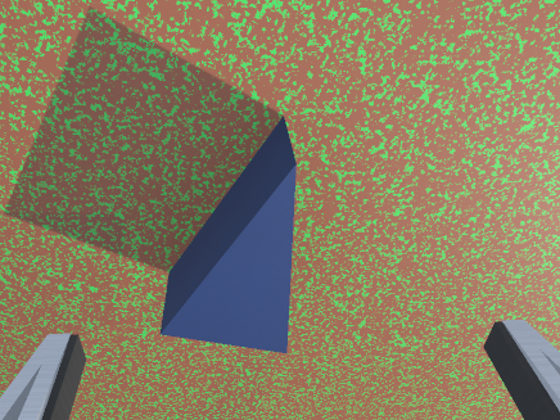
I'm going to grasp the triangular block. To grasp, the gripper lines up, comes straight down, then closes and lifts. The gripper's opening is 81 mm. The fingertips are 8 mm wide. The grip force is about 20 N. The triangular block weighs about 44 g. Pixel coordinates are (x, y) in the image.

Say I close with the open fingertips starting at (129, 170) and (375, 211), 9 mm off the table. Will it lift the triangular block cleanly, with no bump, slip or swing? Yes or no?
Yes
